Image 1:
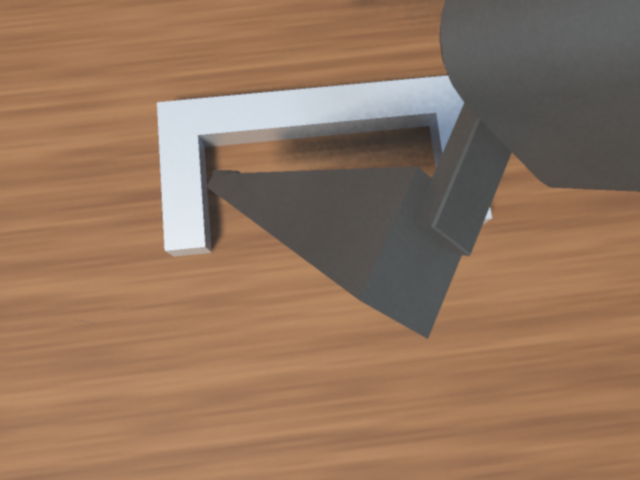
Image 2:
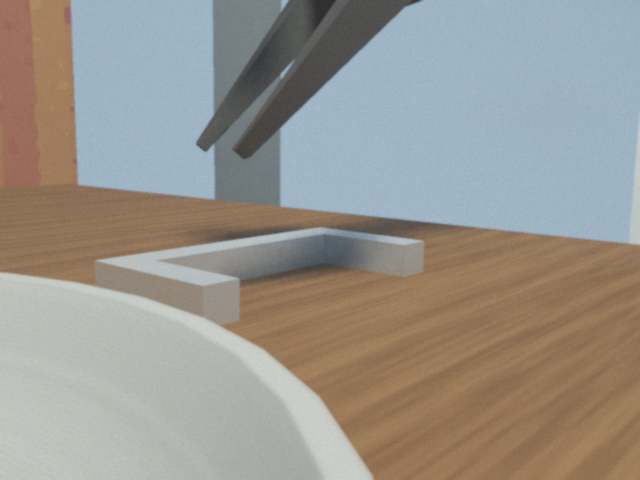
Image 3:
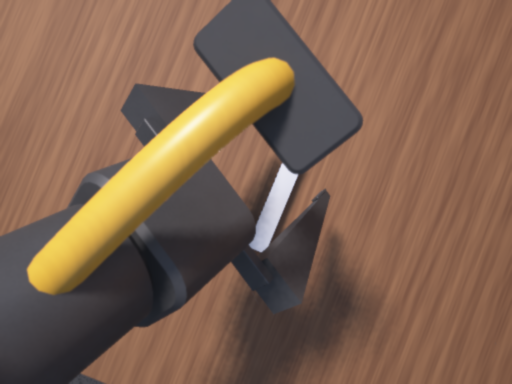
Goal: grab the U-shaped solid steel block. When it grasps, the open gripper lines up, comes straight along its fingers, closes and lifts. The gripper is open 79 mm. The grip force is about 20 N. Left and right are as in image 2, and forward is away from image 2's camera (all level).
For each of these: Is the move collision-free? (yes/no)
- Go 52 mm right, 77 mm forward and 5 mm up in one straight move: yes
